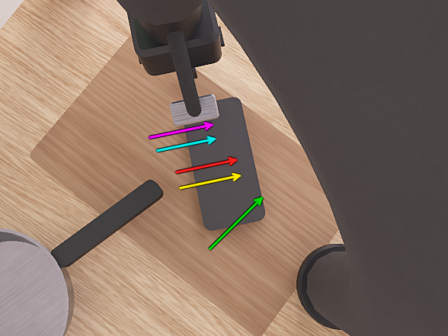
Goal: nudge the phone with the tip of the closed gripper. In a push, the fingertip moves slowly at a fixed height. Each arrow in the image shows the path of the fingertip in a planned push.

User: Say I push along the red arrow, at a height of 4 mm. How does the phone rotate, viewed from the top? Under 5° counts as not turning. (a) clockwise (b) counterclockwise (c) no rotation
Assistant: c
